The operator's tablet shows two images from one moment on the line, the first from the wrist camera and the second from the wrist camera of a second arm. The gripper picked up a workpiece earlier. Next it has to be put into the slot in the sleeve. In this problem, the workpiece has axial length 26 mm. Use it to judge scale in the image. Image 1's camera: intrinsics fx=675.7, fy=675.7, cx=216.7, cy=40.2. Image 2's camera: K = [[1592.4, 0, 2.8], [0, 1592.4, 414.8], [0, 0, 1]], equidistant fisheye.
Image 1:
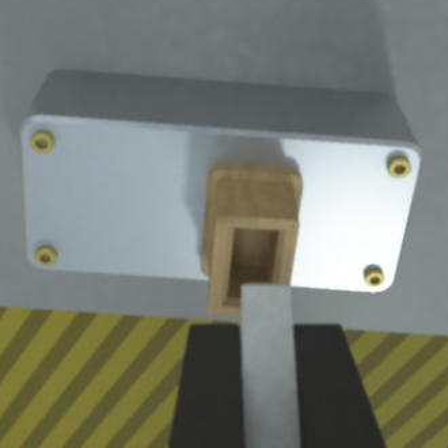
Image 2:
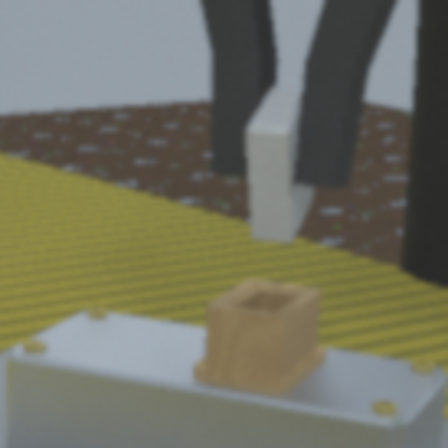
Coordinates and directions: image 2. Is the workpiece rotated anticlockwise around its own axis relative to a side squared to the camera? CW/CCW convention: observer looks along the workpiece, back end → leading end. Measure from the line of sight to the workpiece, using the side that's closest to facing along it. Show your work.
Across its leading end, its midline runs from [268, 220] to [298, 223]
Square to the camera, that would run from [268, 222] to [298, 221]
So it's rolled about 16° clockwise
Final answer: No
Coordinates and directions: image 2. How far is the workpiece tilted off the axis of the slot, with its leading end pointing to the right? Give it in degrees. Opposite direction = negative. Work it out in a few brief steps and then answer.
Leading end at [283, 222]
20 mm back along its center line: [279, 135]
If it were straight, that would be at [289, 124]
The difference has a component of 9.3 px to the left
At about 5.03 px/mm, that's 9.3 / 5.03 = 1.8 mm
Its back end leans asin(1.8 / 20) = 5° that way, so its leading end points to the right
Final answer: 5
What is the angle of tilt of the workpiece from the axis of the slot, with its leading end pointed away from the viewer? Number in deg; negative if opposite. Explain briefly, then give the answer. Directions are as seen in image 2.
If it were straight, the workpiece would be seen about 78° from end-on
It's seen about 59° from end-on
Its back end leans 78 - 59 = 19° toward the viewer, so its leading end points away from the viewer
Final answer: 19
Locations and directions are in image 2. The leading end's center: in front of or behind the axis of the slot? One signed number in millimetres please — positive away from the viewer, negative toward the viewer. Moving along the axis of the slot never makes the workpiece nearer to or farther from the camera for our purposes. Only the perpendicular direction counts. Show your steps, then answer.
Image 2: leading end at [283, 222], slot at [265, 297]
Image 1: leading end at [263, 303], slot at [252, 269]
Let g be the gap along the axis, d the offset away from image 2's camera, and s the offset to the right in image 2
s ≈ 2.6 mm
In image 2 it looks 15.5 mm out along the axis: 0.97 g + 0.25 d = 15.5
In image 1 it looks 5.8 mm out along the axis: 0.68 g - 0.73 d - 0.13 s = 5.8
Solving: g = 14.6 mm, d = 5.2 mm
Final answer: 5.2
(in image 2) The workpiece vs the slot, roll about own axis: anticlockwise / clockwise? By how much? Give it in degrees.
Anticlockwise, 4°
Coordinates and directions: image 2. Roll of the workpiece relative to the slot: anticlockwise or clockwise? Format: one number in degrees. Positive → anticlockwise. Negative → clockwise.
4
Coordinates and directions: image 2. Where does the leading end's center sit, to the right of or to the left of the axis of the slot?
Right
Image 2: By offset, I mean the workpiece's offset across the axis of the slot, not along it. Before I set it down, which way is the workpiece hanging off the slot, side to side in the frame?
Right
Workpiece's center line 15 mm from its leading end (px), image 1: [266, 393]
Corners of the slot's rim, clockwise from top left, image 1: [234, 231], [279, 234], [269, 305], [226, 302]
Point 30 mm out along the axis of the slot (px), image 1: [259, 401]
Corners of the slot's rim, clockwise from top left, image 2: [229, 304], [260, 284], [300, 290], [271, 310]
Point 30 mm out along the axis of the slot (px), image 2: [274, 150]
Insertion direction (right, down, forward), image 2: [-0.02, 0.94, 0.33]
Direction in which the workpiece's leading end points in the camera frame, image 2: [0.13, 0.78, 0.61]
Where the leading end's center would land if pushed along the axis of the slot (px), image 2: [279, 291]
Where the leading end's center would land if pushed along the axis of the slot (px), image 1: [259, 247]
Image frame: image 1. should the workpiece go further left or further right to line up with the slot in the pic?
further left
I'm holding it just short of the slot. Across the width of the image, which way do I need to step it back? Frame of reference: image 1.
To the left.
